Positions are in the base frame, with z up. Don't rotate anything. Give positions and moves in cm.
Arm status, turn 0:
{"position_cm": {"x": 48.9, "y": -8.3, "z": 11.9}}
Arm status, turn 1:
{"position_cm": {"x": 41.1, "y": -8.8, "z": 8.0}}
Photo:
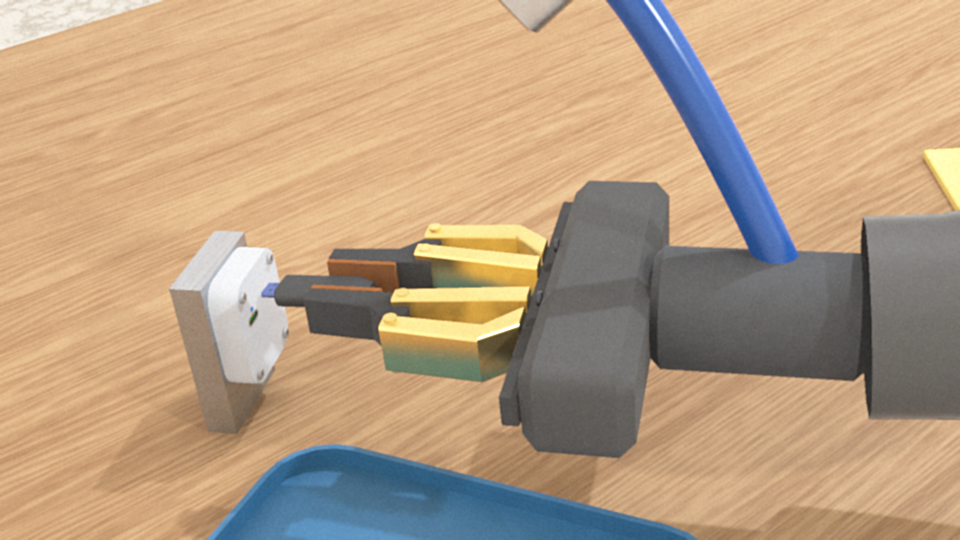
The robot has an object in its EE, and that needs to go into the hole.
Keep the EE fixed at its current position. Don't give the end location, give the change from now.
{"x": 0.0, "y": 0.0, "z": 0.0}
